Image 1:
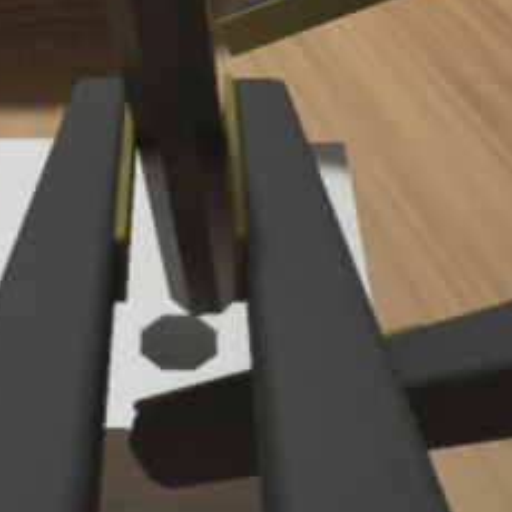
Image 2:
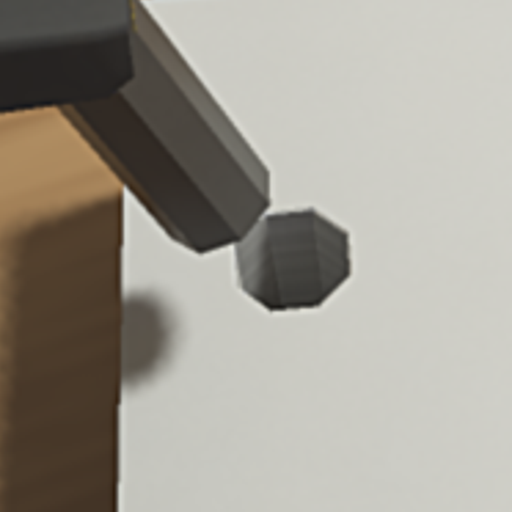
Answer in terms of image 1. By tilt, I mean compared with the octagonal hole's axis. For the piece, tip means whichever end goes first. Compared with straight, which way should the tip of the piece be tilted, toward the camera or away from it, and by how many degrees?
Toward the camera, 20°

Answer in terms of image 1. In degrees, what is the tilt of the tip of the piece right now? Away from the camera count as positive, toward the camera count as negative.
+20°

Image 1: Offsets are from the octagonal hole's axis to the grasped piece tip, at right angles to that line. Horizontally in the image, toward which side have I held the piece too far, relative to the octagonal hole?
The right.

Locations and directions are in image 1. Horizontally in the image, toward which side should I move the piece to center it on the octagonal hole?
The left.

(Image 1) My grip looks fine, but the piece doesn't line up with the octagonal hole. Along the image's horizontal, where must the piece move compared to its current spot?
To the left of it.

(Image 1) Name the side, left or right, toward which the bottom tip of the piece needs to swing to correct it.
left

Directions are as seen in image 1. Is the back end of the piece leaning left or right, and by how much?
Left, 5°

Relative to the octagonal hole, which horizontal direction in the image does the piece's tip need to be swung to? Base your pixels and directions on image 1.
Left

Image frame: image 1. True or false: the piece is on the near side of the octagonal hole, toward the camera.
True

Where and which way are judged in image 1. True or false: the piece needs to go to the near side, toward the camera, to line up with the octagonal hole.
False

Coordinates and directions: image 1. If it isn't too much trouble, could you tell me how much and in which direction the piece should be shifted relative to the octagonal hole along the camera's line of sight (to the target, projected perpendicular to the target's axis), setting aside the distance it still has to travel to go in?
4.4 mm away from the camera
